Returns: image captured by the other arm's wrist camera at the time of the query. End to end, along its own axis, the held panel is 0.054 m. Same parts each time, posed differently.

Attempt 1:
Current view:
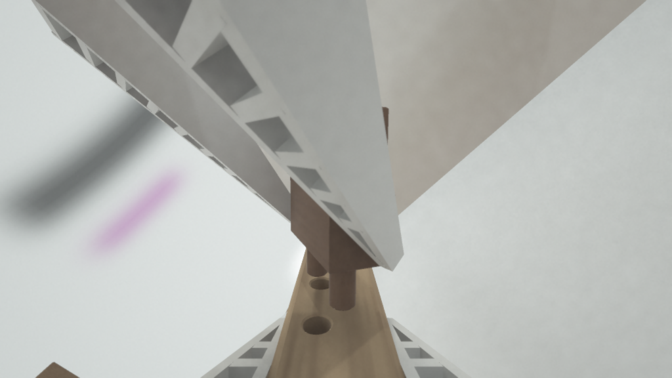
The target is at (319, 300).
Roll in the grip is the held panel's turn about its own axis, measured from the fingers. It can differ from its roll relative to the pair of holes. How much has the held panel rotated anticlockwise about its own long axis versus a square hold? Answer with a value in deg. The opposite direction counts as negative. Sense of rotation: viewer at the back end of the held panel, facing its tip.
-16
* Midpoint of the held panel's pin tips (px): (328, 287)
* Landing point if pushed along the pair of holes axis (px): (328, 302)

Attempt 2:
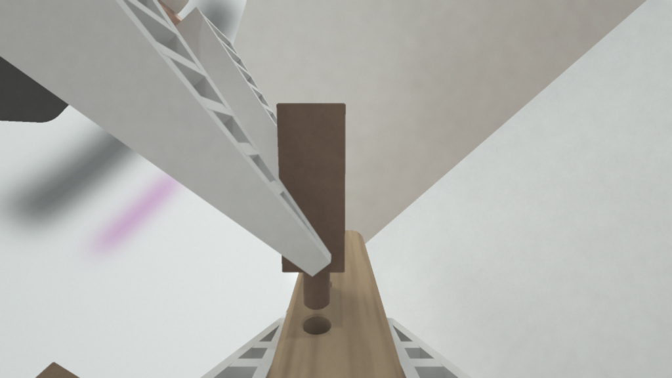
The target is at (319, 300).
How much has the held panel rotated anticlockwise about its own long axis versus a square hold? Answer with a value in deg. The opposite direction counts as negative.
0
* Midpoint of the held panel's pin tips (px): (319, 282)
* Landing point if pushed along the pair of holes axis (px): (319, 300)

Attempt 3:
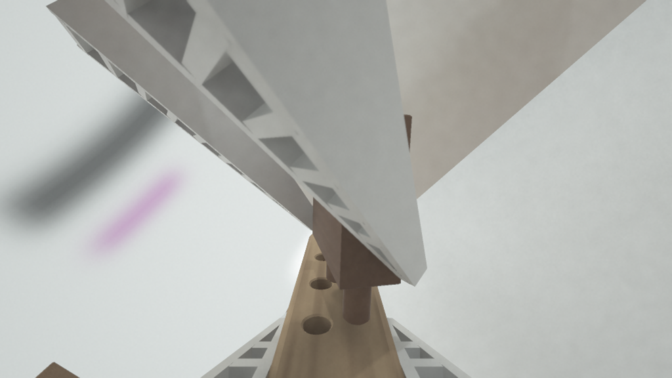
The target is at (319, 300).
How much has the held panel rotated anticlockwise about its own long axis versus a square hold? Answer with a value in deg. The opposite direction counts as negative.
-20
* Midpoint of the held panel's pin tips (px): (345, 295)
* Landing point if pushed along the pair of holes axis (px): (345, 306)

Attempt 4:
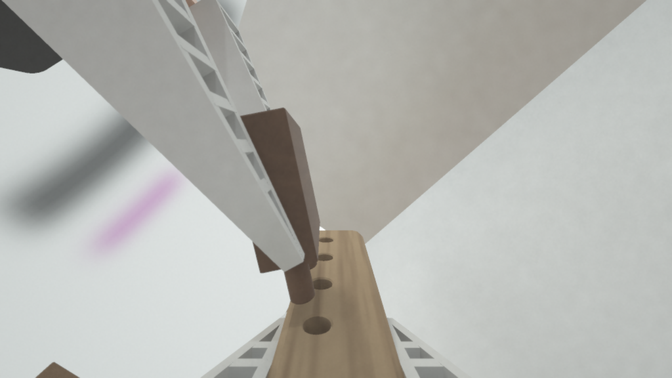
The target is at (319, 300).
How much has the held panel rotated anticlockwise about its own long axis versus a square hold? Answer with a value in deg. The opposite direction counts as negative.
0
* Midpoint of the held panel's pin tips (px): (305, 280)
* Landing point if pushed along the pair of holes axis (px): (306, 294)

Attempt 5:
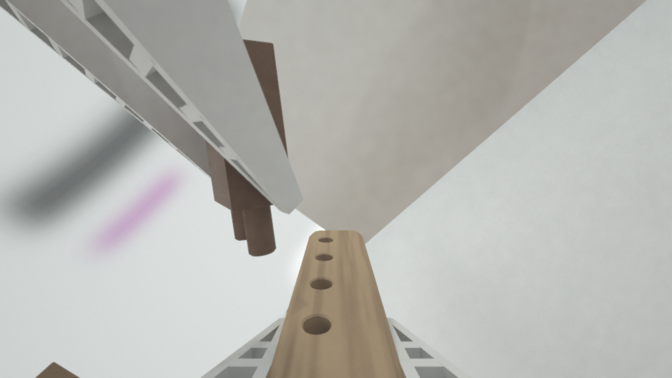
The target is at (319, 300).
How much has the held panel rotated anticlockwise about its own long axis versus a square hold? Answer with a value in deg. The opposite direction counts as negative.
-10
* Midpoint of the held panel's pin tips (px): (253, 244)
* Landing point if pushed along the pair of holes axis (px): (256, 301)

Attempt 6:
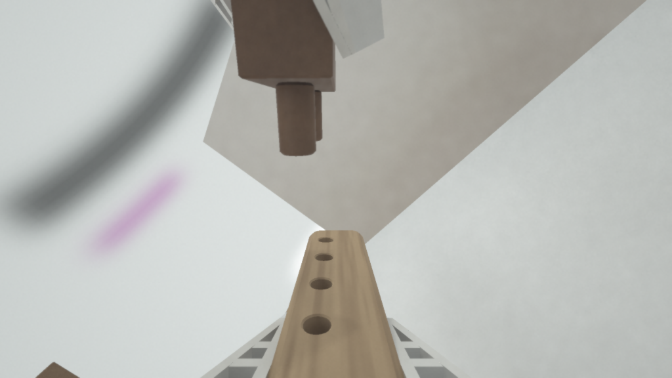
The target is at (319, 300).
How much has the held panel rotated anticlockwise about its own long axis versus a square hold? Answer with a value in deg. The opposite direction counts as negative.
-25
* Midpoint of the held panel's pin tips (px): (304, 145)
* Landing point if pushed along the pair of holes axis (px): (308, 329)

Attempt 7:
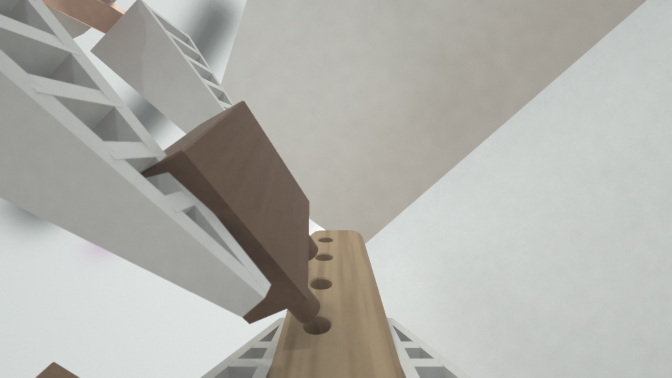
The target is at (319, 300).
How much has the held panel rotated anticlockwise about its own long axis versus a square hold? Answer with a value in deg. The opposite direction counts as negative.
-5
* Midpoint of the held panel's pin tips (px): (309, 279)
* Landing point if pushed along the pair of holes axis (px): (310, 305)

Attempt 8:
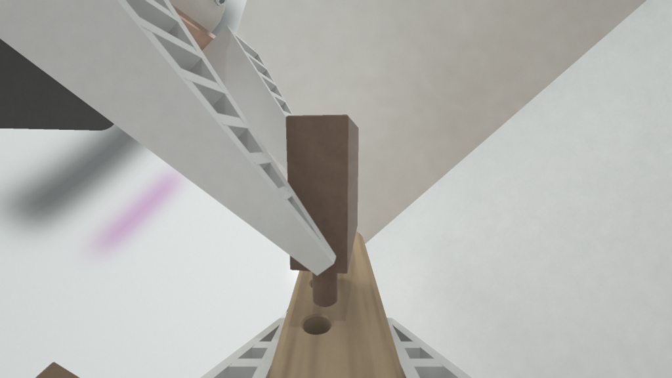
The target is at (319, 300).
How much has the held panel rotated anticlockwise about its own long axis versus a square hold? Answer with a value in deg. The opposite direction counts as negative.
-1
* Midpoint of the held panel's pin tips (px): (331, 281)
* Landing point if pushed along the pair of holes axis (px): (331, 293)
